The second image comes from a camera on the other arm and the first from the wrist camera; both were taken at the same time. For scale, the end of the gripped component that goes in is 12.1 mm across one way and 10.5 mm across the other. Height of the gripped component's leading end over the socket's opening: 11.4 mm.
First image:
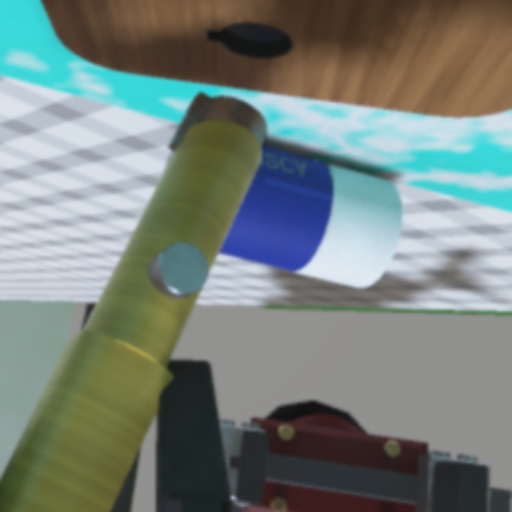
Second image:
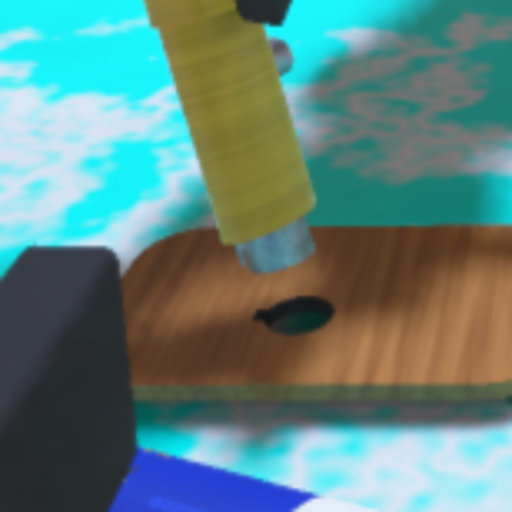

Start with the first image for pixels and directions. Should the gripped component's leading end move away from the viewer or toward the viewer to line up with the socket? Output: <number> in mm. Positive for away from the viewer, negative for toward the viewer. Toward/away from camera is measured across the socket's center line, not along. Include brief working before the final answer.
The first image: tip at (235, 117), socket at (255, 41)
The second image: tip at (282, 260), socket at (299, 315)
Let g be the gap along the axis, d the offset away from the first image's camera, and s the offset to the right in the first image
s ≈ -0.9 mm
In the first image it looks 11.2 mm out along the axis: 0.89 g + 0.46 d = 11.2
In the second image it looks 8.6 mm out along the axis: 0.85 g - 0.51 d - 0.17 s = 8.6
Solving: g = 11.4 mm, d = 2.4 mm
So: -2.4
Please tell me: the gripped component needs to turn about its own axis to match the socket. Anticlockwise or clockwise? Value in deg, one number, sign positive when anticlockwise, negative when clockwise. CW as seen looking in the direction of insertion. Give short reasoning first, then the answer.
Across its tip, its midline runs from (202, 97) to (268, 136)
Matched to the socket, that would run from (200, 104) to (272, 130)
So it's rolled about 21° clockwise
So: 21
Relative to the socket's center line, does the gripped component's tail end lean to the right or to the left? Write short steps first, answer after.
Tip at (235, 117)
50 mm back along its center line: (84, 429)
If it were straight, that would be at (175, 462)
The difference has a component of 90.7 px to the left
At about 7.71 px/mm, that's 90.7 / 7.71 = 11.8 mm
Its tail end leans asin(11.8 / 50) = 14° that way, so its tip points to the right
So: left
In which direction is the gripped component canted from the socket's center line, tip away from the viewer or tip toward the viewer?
away
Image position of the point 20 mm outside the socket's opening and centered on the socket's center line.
(233, 167)
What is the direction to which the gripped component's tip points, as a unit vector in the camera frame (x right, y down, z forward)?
[0.42, -0.83, 0.37]
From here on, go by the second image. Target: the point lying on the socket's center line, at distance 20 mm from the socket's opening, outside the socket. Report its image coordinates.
(286, 203)
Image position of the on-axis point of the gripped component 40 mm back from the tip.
(207, 12)
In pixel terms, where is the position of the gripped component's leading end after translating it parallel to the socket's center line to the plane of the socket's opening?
(289, 323)
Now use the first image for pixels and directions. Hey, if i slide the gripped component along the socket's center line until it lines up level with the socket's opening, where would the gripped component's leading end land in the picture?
(248, 47)
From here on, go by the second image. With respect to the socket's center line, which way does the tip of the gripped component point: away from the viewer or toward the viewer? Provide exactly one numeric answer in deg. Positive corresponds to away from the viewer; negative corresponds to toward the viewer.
-15
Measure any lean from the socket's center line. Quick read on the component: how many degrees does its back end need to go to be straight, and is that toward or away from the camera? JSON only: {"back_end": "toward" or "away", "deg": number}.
{"back_end": "toward", "deg": 15}
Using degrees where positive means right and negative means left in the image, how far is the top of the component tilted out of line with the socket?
-9°
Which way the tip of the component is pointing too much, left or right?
It points too much to the right.
